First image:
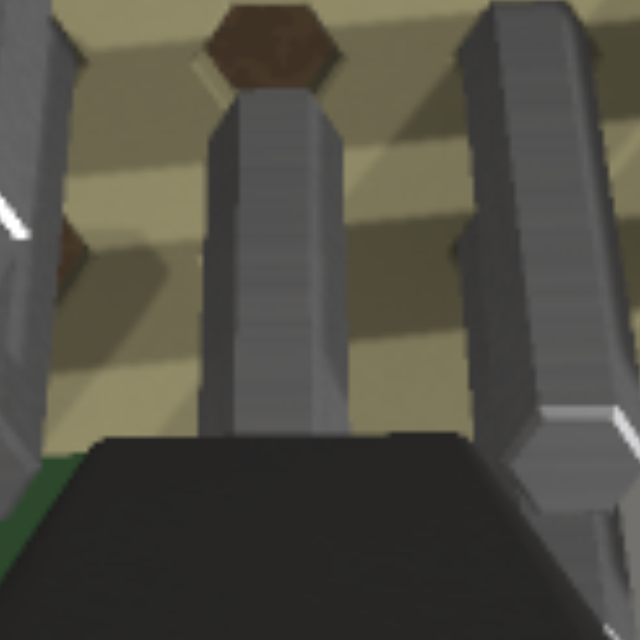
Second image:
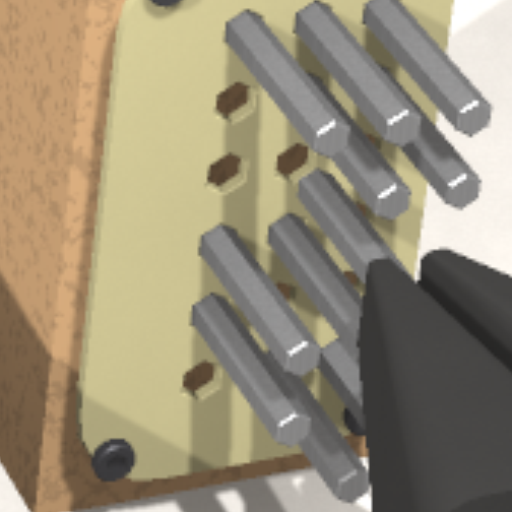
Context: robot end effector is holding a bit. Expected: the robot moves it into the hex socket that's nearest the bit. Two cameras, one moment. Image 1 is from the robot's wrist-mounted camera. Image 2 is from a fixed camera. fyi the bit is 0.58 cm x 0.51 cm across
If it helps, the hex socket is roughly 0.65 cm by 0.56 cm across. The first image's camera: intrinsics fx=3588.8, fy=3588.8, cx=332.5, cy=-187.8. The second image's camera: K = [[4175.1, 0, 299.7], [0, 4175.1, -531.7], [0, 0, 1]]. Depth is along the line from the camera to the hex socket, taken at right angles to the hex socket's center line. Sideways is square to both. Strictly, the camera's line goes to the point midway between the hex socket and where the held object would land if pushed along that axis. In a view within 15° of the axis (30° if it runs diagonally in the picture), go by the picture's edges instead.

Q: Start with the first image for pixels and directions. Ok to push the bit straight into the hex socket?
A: Yes. It's lined up and straight, so guide it straight in.
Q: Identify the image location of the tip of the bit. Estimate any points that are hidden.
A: (275, 134)
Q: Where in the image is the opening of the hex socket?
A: (268, 61)
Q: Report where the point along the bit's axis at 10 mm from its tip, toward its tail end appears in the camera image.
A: (274, 269)
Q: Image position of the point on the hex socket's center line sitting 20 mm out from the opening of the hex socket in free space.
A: (269, 328)
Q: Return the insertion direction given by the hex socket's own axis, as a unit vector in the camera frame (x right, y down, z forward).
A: [-0.02, -0.47, 0.88]
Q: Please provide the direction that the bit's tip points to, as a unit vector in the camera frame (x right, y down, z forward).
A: [-0.01, -0.47, 0.88]
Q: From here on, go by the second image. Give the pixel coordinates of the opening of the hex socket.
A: (295, 163)
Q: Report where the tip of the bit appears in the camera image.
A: (313, 184)
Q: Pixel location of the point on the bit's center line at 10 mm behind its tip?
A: (343, 223)
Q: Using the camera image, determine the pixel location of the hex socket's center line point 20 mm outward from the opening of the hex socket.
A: (356, 240)
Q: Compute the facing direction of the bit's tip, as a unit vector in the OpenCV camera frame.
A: [-0.41, -0.40, 0.82]
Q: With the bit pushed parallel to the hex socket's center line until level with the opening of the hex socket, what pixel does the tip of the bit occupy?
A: (296, 162)
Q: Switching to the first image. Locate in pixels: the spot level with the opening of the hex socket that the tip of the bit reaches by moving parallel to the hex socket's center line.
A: (274, 61)
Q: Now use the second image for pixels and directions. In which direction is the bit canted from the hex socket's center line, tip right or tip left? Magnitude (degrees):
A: 0°
